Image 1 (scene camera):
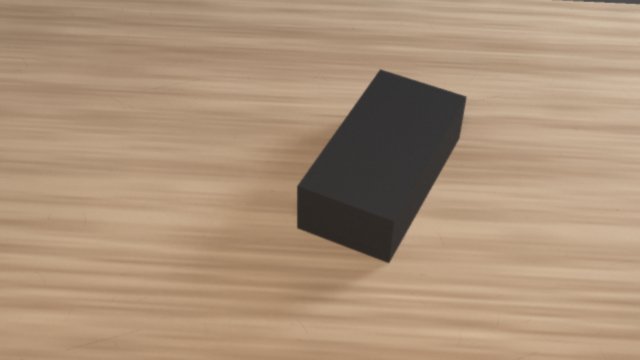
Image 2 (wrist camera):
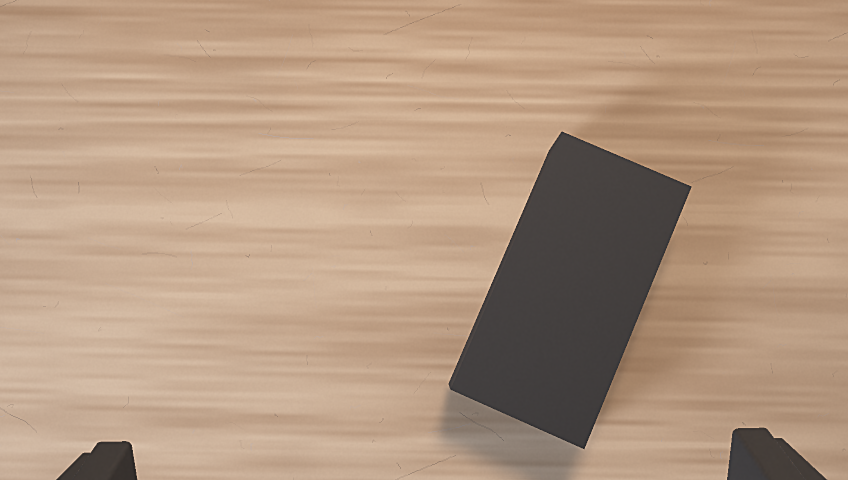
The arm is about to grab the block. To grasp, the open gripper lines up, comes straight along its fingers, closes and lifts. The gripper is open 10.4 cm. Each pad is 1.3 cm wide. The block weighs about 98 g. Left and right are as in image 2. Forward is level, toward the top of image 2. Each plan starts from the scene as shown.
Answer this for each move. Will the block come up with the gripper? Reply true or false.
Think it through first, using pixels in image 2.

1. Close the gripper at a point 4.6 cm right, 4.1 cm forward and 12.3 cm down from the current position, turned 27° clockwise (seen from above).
Open fingertips: (429, 215) and (713, 348)
Their height above the table: 1.1 cm
Way in: clear.
The fingers overlap it by 2.1 cm from their tips.
Width at the pads: 4.4 cm
Once gripped, the pads press on it head-on.
Weight: about 98 g
Center of mass: (565, 289)
The pads can hold that.
Answer: true

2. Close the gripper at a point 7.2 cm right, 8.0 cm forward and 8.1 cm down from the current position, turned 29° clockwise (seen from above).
Open fingertips: (520, 56) and (846, 222)
Their height above the table: 5.3 cm
Way in: clear.
Between the pads: nothing. They close 5.4 cm to the side of it.
Answer: false

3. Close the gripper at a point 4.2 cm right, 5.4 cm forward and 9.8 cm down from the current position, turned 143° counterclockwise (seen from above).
Open fingertips: (431, 138) and (713, 333)
Their height above the table: 3.6 cm
Way in: clear.
Between the pads: nothing. They close 0.6 cm short of it.
Answer: false

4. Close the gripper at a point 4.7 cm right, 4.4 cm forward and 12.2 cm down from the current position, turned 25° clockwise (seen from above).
Open fingertips: (428, 210) and (716, 338)
Their height above the table: 1.2 cm
Way in: clear.
The fingers overlap it by 2.0 cm from their tips.
Width at the pads: 4.4 cm
Once gripped, the pads press on it head-on.
Weight: about 98 g
Center of mass: (565, 289)
The pads can hold that.
Answer: true

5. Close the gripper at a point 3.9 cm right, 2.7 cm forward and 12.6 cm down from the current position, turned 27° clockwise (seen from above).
Open fingertips: (406, 259) and (688, 392)
Their height above the table: 0.8 cm
Way in: clear.
The fingers overlap it by 2.5 cm from their tips.
Width at the pads: 4.4 cm
Once gripped, the pads press on it head-on.
Weight: about 98 g
Center of mass: (565, 289)
The pads can hold that.
Answer: true
